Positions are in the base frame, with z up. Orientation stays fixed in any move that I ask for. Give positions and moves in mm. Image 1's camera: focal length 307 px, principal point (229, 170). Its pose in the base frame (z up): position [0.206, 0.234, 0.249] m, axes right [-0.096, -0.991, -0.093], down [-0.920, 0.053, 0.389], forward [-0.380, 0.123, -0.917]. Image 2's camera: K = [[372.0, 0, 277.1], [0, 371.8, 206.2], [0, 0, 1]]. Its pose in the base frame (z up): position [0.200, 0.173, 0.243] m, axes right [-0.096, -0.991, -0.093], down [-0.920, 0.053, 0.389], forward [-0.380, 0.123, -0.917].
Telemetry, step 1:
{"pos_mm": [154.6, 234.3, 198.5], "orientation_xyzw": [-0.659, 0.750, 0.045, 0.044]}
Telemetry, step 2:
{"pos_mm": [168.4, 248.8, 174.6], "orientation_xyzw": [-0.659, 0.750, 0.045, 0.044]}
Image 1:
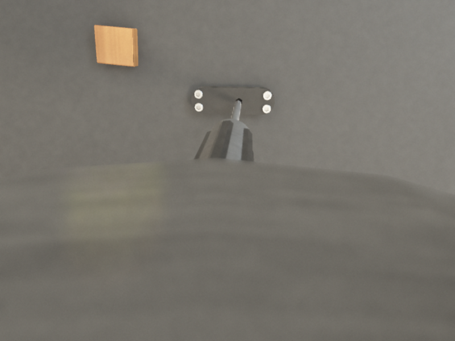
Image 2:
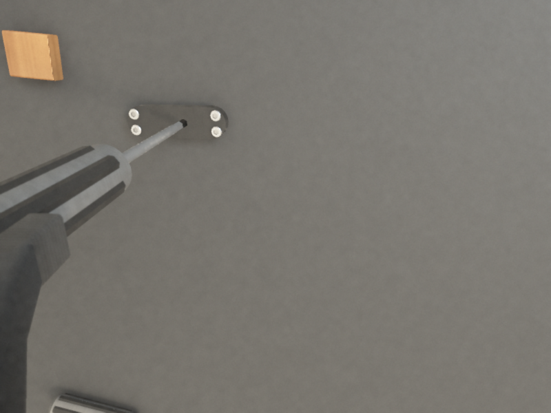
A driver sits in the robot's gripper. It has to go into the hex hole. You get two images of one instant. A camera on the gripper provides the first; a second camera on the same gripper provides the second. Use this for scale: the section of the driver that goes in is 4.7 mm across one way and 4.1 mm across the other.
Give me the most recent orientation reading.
[-0.659, 0.750, 0.045, 0.044]

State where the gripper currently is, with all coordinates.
[168.4, 248.8, 174.6]

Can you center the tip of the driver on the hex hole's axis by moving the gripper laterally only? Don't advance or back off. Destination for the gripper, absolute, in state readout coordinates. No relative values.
[168.4, 248.7, 174.6]
